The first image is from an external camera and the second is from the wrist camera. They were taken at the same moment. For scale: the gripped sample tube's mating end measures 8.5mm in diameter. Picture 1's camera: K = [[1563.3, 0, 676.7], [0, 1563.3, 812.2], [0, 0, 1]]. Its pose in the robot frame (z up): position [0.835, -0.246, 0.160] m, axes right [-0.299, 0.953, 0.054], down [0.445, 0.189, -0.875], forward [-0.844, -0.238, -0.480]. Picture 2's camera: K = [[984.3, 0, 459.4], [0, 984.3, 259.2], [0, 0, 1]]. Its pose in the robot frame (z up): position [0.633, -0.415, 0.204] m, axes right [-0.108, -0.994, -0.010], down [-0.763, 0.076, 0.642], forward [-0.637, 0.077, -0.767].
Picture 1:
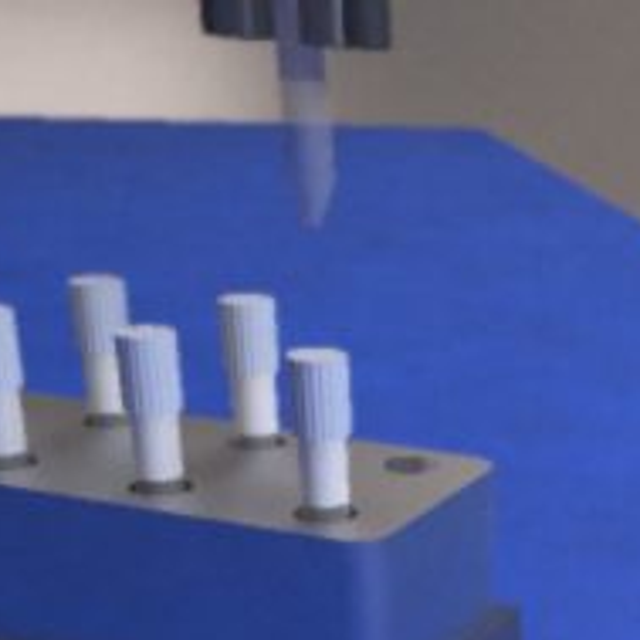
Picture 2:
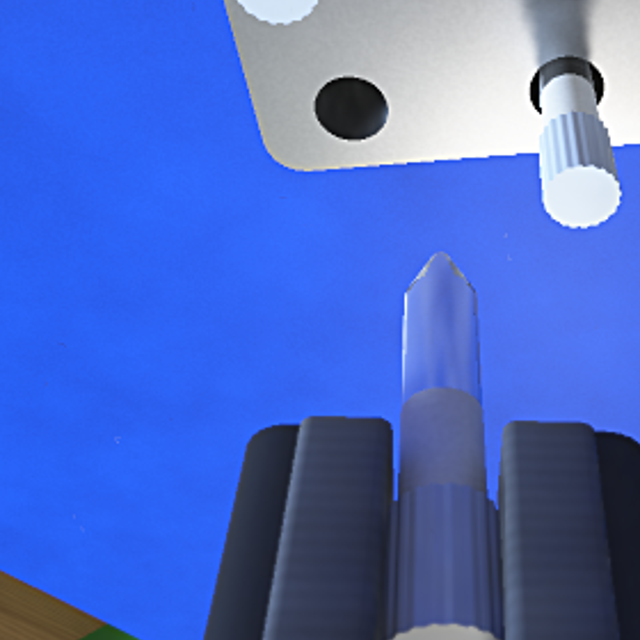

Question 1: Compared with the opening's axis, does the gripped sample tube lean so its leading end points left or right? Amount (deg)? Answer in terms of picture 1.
1° right
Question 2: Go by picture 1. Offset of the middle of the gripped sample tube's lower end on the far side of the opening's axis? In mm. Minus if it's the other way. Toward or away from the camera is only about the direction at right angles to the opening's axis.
4
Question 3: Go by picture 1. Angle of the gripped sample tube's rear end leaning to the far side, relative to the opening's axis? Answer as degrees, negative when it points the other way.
1
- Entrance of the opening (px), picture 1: (409, 465)
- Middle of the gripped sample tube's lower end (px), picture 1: (313, 226)
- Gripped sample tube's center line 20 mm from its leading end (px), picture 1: (305, 110)
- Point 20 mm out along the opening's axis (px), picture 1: (406, 365)
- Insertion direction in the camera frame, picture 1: [-0.05, 0.88, 0.48]
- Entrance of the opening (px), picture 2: (351, 109)
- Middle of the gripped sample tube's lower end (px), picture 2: (440, 258)
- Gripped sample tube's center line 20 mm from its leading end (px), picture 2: (441, 378)
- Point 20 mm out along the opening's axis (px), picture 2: (338, 181)
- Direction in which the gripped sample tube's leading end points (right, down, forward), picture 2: [-0.02, -0.64, 0.76]
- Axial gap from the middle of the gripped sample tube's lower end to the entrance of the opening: 45 mm
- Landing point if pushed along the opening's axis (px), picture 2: (447, 75)
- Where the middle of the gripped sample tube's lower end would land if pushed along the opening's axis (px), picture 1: (326, 459)
